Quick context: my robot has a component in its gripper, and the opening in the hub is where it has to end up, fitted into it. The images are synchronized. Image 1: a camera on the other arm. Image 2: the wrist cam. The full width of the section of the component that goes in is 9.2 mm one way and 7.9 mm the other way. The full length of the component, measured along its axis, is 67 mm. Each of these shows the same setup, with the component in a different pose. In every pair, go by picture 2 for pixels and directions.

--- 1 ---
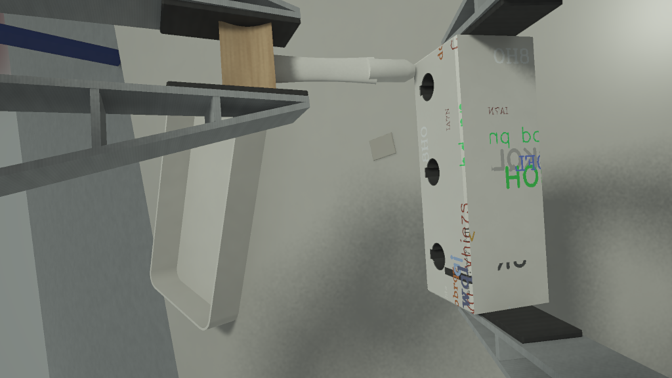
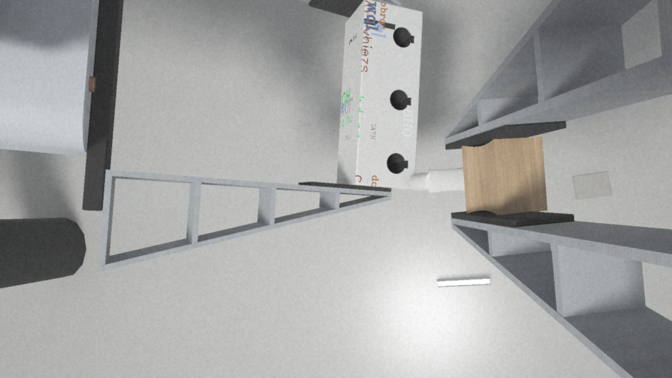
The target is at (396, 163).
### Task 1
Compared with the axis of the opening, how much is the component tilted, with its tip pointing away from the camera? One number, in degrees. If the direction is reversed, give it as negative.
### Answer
1
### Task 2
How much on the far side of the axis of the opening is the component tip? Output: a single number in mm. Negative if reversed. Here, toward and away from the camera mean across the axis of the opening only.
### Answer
6.9
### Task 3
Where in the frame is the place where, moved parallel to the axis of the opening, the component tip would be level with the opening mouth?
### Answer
(412, 182)

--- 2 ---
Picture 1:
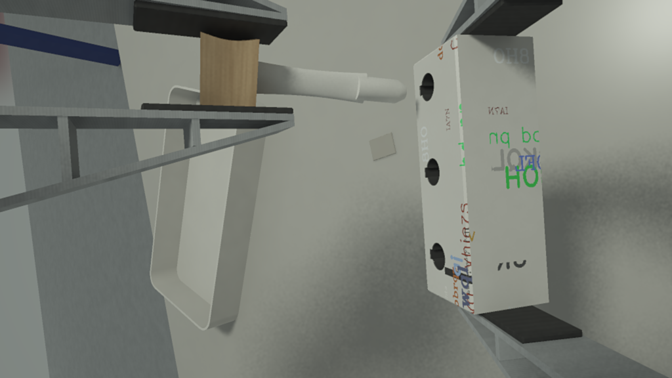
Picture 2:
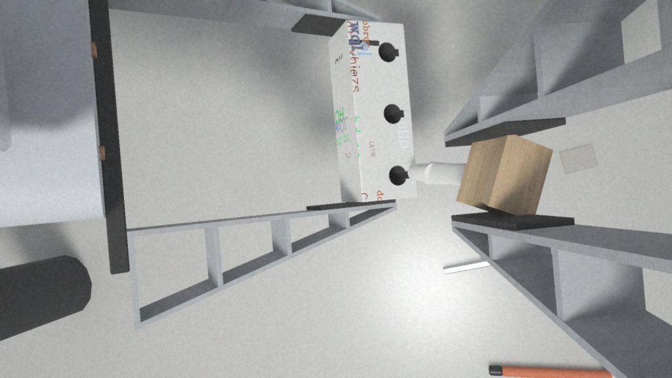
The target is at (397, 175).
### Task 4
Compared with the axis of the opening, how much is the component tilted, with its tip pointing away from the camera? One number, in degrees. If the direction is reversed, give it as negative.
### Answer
2
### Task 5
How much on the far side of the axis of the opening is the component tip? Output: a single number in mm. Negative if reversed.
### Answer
3.7
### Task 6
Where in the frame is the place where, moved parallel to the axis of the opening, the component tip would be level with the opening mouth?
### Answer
(404, 173)

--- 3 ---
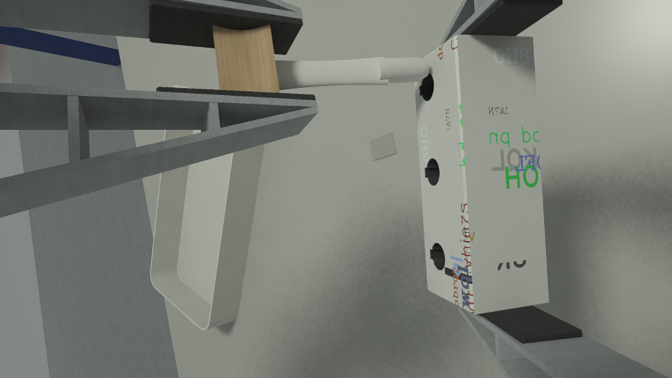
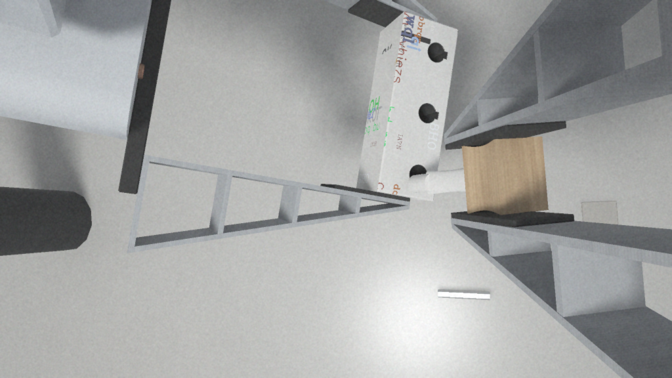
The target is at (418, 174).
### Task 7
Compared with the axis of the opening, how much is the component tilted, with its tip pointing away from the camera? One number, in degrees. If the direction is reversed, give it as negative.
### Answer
0
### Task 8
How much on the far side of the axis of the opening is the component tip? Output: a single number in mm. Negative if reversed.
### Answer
-4.4
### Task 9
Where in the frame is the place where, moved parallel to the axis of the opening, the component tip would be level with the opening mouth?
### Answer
(410, 184)

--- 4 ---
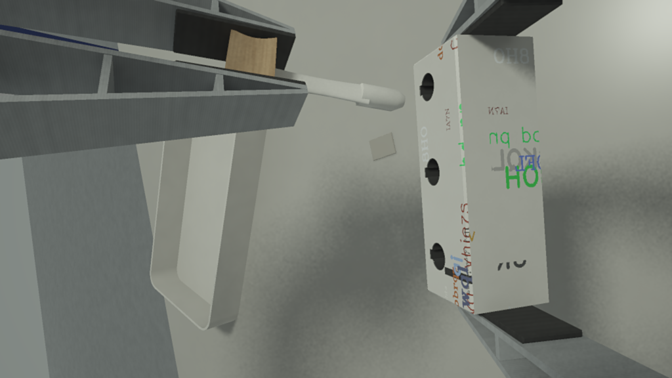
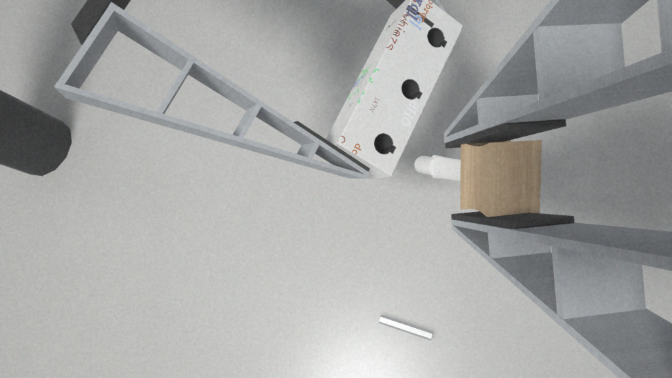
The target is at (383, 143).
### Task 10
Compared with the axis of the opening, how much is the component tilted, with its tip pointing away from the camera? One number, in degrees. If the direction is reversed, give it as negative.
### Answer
7
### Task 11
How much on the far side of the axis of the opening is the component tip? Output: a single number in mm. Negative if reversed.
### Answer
15.1
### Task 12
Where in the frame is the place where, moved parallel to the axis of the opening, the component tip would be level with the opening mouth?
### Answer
(419, 164)

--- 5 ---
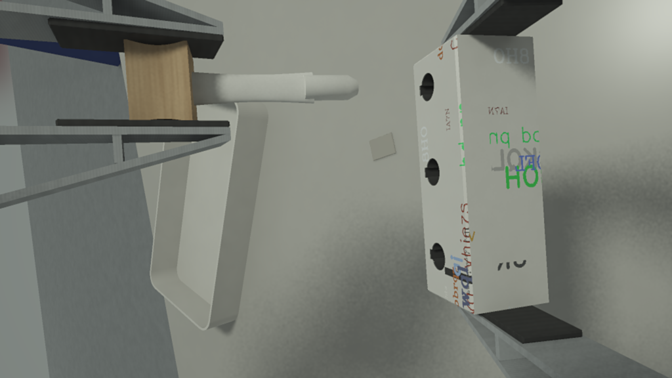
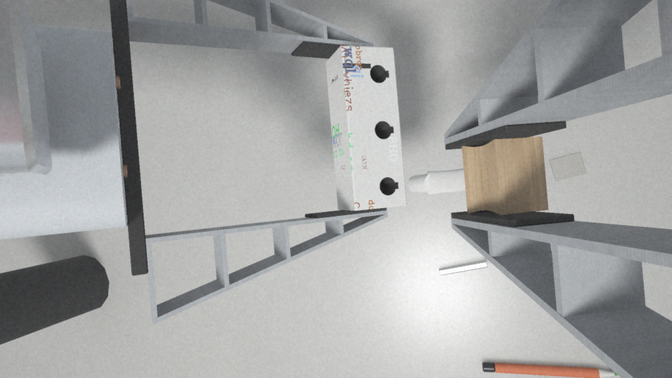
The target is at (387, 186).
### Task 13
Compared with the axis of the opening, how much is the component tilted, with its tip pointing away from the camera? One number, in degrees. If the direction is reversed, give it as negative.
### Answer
0
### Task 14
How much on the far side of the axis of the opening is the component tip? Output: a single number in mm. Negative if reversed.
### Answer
0.0
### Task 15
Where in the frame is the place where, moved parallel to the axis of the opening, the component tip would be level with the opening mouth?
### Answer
(387, 186)
